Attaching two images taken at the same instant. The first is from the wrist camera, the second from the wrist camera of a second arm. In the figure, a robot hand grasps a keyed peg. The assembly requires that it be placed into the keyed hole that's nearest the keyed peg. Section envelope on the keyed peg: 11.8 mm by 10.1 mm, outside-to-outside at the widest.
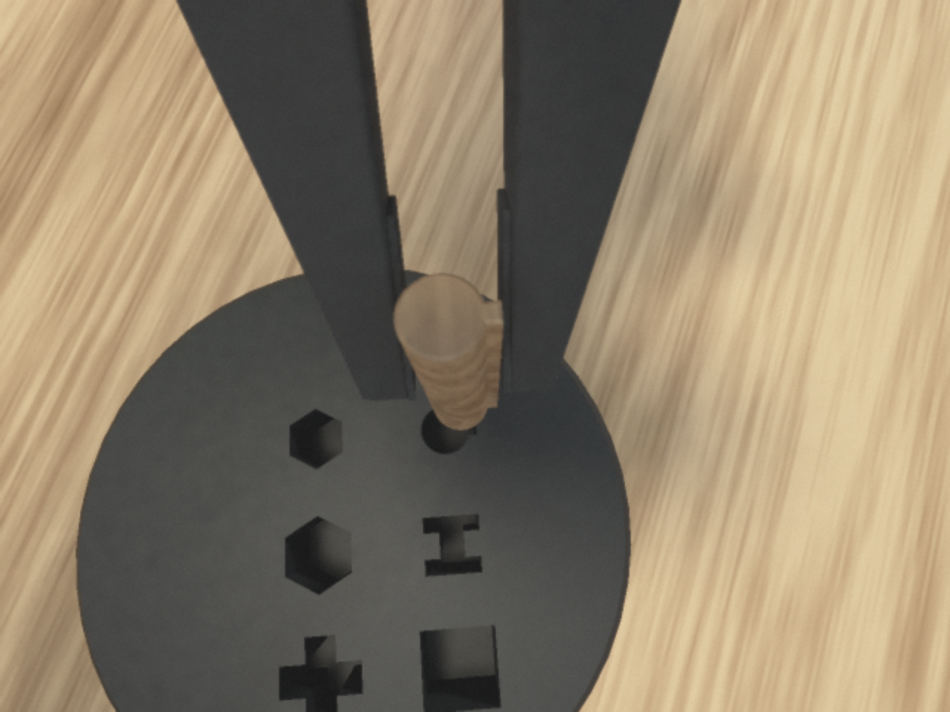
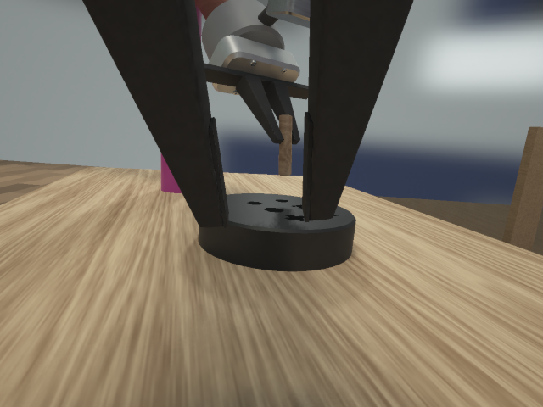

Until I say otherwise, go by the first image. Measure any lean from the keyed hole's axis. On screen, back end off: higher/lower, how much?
Higher, 3.7°
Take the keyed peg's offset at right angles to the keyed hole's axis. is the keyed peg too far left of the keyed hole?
no
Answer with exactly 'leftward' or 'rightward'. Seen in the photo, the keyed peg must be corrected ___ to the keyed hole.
leftward
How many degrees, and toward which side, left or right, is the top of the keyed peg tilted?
2.7 degrees, left
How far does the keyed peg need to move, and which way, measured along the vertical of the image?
3.1 mm toward the bottom
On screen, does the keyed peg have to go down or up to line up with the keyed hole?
Down
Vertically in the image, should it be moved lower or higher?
Lower
